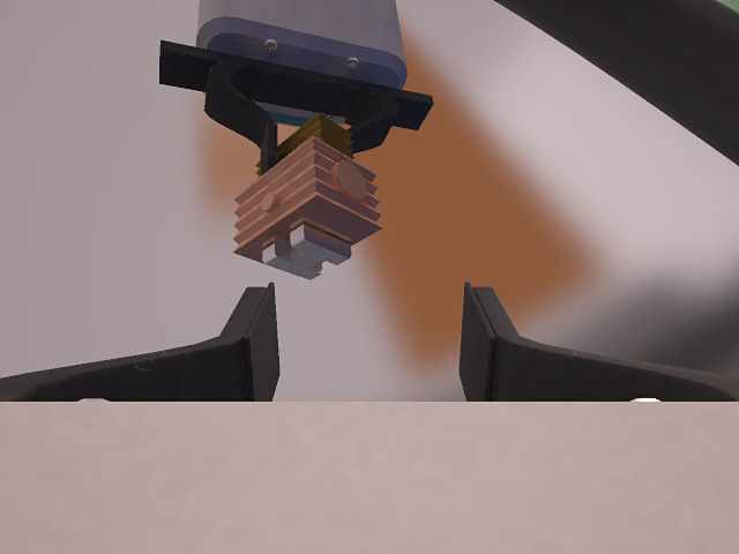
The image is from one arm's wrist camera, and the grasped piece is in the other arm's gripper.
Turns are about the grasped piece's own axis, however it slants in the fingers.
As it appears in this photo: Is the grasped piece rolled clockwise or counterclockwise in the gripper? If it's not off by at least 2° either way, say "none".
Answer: Clockwise
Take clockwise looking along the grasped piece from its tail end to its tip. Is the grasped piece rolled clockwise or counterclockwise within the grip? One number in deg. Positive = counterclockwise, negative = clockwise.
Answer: 27
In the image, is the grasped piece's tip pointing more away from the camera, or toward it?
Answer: Toward
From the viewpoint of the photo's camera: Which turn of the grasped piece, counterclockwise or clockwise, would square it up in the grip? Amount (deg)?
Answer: Counterclockwise, 27°
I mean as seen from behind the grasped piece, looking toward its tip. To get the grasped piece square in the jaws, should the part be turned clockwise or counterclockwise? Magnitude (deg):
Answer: Clockwise, 27°
